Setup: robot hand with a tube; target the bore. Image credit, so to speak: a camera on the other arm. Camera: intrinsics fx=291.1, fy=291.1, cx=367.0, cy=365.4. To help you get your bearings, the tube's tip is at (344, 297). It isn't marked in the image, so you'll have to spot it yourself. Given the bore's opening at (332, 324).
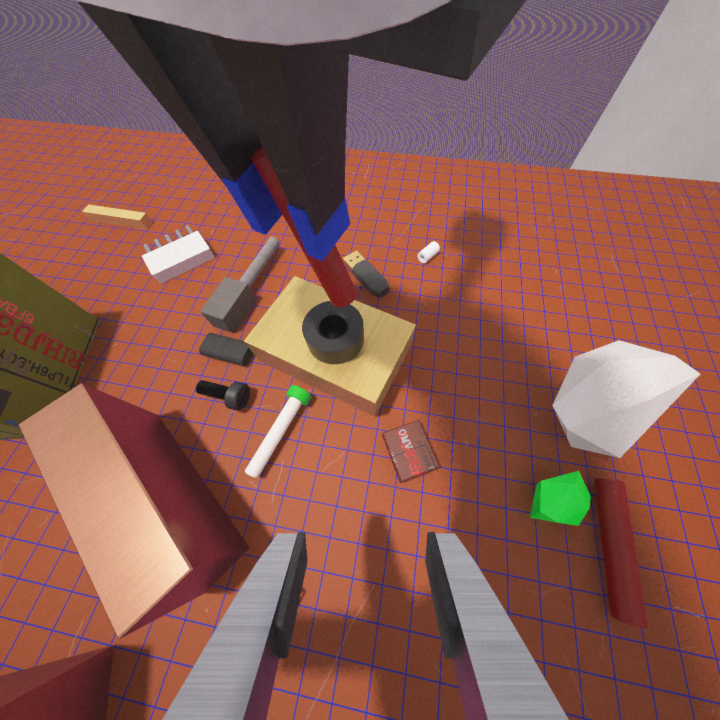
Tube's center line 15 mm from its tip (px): (329, 267)
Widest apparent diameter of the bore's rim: 28 px
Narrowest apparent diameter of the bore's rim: 24 px
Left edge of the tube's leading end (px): (331, 302)
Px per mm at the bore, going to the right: 2.1
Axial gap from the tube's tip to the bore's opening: 23.7 mm
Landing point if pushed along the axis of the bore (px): (348, 329)

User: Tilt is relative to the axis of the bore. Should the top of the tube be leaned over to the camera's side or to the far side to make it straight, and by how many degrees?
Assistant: To the camera's side, 16 degrees.

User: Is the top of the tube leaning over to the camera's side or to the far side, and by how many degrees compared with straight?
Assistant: To the far side, 16 degrees.

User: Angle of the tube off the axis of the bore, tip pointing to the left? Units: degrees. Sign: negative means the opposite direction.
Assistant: -15

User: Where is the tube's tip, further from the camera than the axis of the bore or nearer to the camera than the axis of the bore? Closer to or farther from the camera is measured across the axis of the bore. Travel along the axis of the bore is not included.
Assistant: Nearer
